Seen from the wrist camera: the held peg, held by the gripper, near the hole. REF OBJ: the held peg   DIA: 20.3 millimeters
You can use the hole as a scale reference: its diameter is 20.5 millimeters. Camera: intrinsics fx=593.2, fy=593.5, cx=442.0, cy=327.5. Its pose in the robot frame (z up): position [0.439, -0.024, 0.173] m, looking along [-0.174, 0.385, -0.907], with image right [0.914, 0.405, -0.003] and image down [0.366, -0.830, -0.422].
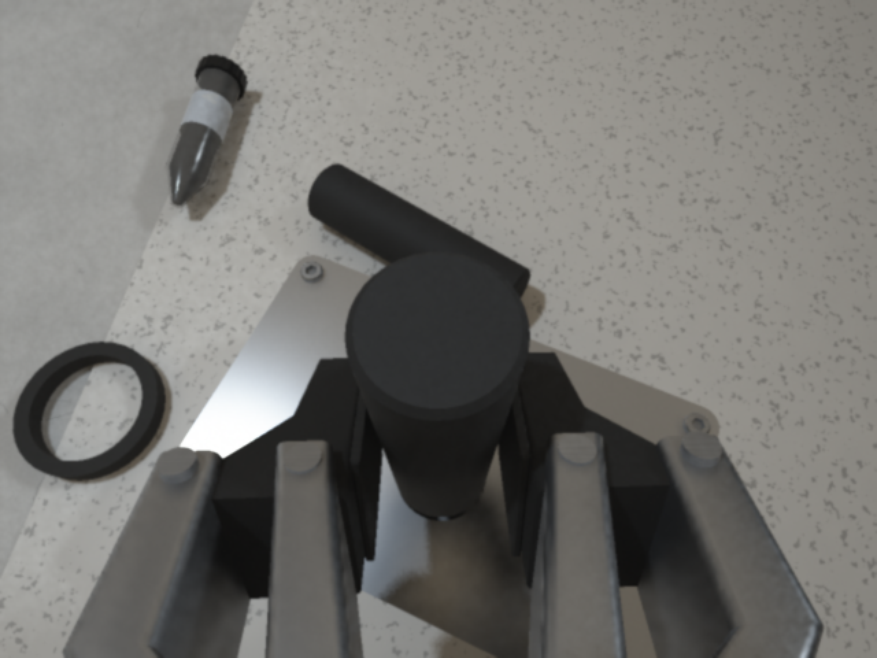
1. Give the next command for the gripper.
It's lined up and straight, so push it straight in.
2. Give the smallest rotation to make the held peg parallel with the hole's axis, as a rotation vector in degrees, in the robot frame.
[0, 0, 0]
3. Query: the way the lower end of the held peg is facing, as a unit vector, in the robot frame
[0.00, 0.00, -1.00]
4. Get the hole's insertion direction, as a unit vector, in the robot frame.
[0.00, 0.00, -1.00]
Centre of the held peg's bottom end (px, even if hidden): x=440, y=470
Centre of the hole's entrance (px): x=441, y=474
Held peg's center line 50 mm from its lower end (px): x=439, y=399
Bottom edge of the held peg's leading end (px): x=440, y=513
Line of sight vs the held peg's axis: 12°
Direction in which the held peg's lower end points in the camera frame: [0.00, 0.42, 0.91]
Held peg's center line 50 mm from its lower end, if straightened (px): x=438, y=400
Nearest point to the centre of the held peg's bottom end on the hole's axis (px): x=441, y=470
